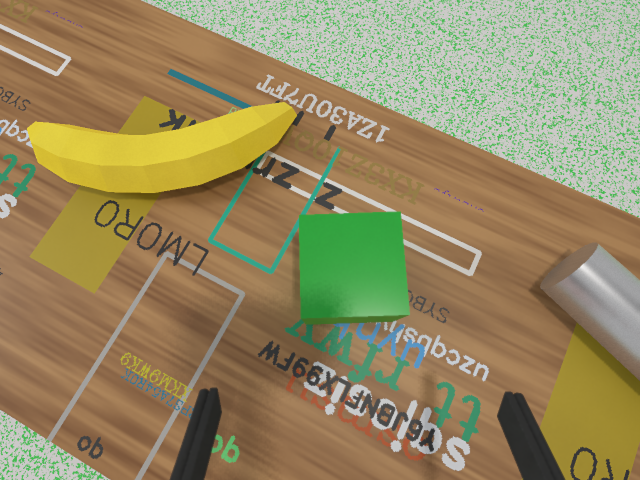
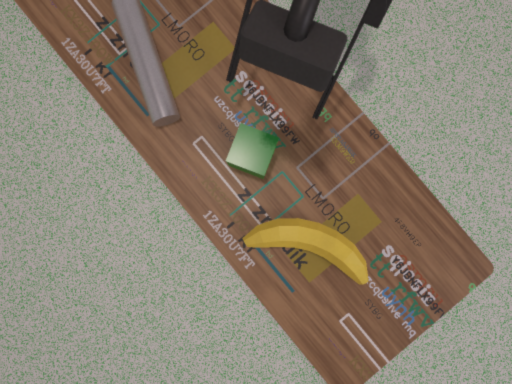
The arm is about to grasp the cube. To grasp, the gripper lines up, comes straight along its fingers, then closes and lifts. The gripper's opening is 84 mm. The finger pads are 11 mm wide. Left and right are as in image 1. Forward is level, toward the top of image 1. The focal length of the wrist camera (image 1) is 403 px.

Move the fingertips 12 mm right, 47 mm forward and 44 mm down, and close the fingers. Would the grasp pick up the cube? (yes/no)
yes
